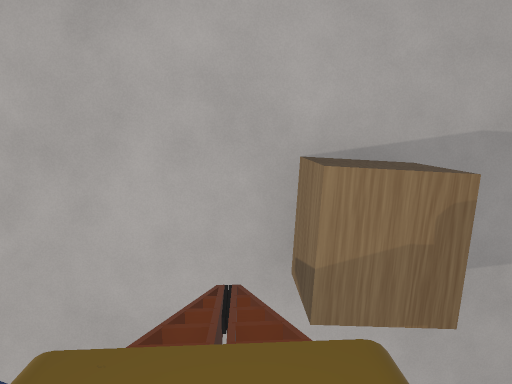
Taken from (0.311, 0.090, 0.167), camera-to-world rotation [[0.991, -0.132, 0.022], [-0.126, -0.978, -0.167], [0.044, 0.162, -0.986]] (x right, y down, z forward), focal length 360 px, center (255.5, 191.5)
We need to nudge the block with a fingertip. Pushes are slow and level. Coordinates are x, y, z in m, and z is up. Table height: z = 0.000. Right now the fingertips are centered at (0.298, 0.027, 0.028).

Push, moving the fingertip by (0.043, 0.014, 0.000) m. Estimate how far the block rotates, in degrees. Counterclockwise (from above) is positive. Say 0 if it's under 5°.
0
